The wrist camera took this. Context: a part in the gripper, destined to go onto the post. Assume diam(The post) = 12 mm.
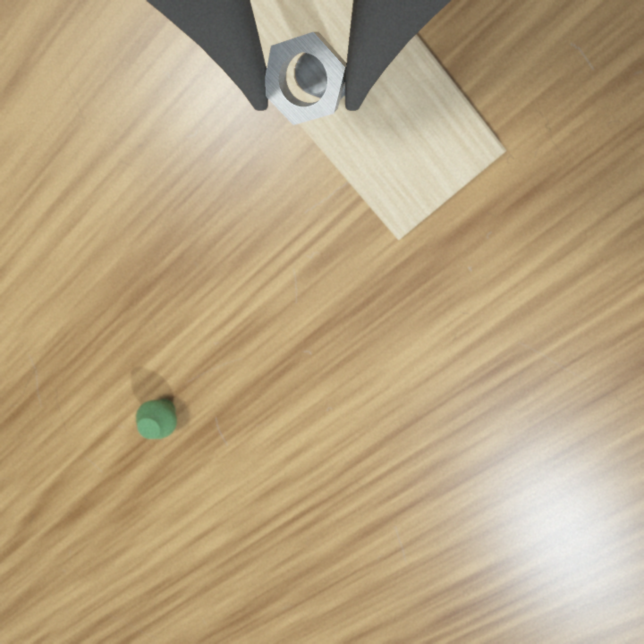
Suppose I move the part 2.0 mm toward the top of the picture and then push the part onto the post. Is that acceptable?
No. Swing the part's back end 8.5° toward the top of the picture, pivoting on its leading end. Then make that move, and guide it straight on.
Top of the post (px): (313, 72)
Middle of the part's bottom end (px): (309, 77)
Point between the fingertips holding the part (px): (306, 92)
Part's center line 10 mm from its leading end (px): (303, 80)
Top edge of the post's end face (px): (313, 49)
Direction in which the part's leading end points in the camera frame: [0.14, -0.48, 0.87]
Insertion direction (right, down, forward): [0.13, -0.34, 0.93]
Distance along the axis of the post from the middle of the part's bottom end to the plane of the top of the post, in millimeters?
Unclear when looking along the axis: about 5 to 23 mm. A look from the side would help.
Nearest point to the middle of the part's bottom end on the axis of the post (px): (309, 69)
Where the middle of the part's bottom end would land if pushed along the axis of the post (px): (313, 80)
